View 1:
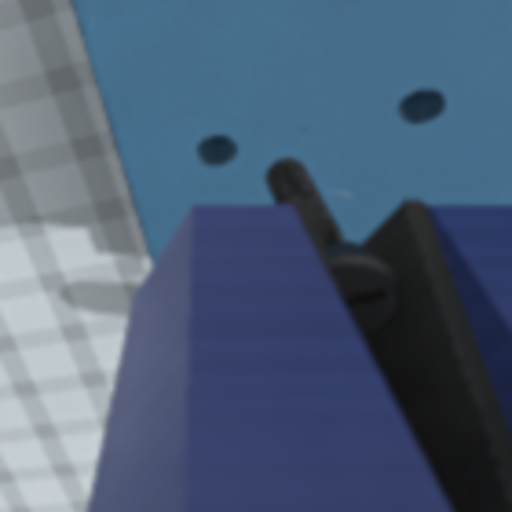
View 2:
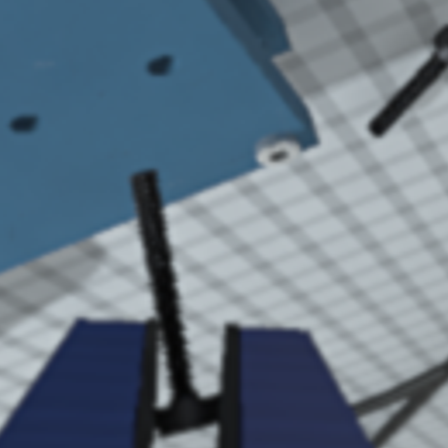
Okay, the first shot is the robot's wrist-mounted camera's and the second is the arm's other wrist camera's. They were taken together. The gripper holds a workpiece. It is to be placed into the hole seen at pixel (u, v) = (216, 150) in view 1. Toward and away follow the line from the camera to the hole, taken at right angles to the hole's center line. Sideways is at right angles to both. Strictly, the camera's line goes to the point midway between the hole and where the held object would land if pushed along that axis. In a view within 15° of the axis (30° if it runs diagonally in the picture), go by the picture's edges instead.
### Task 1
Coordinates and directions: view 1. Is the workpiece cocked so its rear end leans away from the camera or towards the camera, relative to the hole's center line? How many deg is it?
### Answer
17° towards

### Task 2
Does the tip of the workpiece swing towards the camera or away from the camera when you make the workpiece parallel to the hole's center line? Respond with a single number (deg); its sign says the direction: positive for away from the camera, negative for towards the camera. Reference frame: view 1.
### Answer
-17

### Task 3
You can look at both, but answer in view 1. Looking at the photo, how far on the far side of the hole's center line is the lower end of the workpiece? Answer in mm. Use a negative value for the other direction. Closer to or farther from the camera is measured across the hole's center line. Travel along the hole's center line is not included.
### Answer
-4.0

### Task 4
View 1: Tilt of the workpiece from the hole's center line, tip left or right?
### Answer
Left

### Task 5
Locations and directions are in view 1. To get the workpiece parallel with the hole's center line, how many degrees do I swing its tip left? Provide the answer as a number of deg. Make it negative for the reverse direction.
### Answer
-5
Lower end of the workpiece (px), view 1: (285, 175)
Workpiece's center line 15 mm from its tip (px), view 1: (313, 231)
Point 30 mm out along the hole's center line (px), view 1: (239, 338)
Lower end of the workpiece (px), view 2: (143, 173)
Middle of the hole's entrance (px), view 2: (162, 66)
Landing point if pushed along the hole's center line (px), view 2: (131, 97)
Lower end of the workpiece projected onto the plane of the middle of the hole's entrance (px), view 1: (273, 111)
